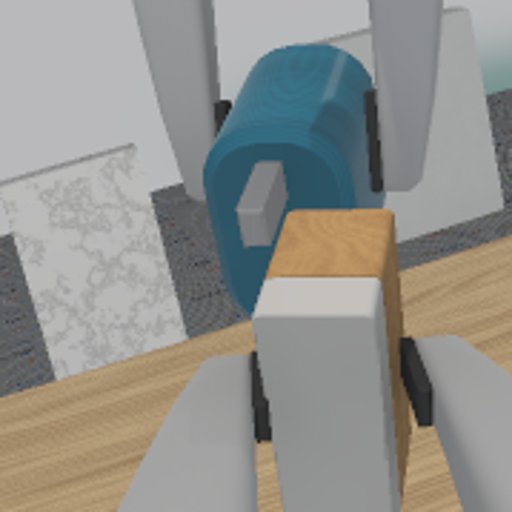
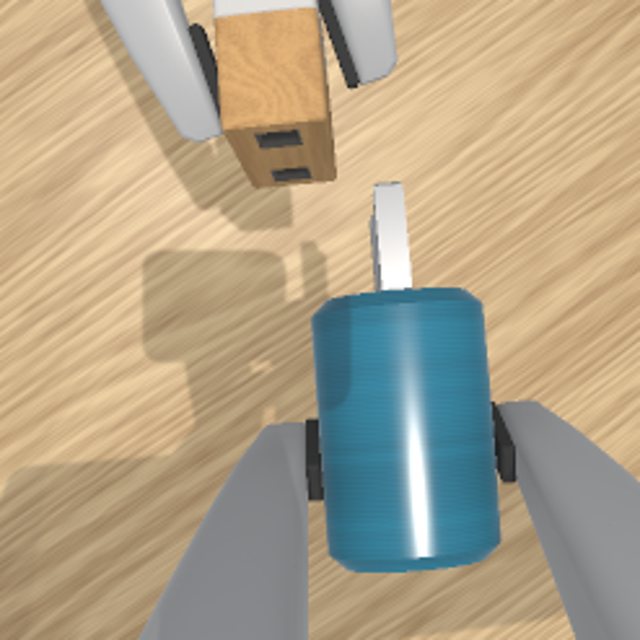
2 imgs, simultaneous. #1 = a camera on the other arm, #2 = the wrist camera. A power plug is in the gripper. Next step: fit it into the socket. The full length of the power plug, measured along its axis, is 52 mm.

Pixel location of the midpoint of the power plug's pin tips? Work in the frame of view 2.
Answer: (384, 202)

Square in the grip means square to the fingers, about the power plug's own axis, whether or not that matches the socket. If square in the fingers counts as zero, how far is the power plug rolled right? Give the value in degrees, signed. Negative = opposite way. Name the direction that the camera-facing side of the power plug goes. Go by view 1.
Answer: 0

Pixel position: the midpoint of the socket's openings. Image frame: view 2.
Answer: (285, 158)

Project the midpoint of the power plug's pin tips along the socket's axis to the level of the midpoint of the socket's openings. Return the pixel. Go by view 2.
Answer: (378, 148)

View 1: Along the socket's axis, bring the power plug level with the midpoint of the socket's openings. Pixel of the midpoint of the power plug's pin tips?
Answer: (254, 326)

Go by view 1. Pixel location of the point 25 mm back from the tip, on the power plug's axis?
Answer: (294, 208)

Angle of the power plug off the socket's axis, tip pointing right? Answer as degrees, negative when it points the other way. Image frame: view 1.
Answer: 0

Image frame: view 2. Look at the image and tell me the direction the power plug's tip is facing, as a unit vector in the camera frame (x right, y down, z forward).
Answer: [-0.07, -0.99, 0.10]

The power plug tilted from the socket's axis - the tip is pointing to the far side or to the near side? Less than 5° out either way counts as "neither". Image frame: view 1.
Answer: neither

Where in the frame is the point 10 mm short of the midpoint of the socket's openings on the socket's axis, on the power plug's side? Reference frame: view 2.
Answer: (291, 223)

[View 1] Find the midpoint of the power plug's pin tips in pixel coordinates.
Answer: (265, 293)

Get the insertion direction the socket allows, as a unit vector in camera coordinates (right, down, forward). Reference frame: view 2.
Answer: [-0.08, -0.99, 0.10]

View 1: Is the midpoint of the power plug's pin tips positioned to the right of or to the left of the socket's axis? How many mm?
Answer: 13.5 mm left

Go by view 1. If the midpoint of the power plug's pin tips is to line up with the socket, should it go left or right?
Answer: right

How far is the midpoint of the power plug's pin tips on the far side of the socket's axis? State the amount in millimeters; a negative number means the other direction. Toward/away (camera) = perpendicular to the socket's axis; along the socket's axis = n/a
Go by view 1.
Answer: 4.1

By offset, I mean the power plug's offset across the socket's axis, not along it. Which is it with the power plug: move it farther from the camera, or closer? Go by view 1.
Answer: Move it closer to the camera, 4.1 mm.

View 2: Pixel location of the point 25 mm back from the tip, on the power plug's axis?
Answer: (398, 370)

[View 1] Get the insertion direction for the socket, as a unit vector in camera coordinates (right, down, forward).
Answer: [-0.23, 0.52, -0.82]

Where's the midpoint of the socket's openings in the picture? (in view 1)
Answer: (353, 329)
